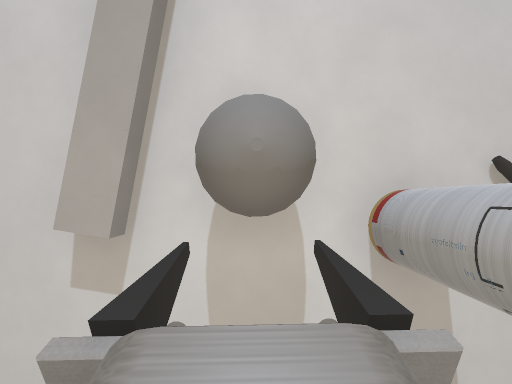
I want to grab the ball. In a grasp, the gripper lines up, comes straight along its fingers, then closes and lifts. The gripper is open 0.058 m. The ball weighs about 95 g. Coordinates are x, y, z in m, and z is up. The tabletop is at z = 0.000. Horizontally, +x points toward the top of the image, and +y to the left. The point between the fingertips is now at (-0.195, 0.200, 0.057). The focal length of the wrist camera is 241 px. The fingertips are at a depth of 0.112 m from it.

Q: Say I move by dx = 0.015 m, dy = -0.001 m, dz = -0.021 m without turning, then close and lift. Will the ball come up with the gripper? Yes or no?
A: No
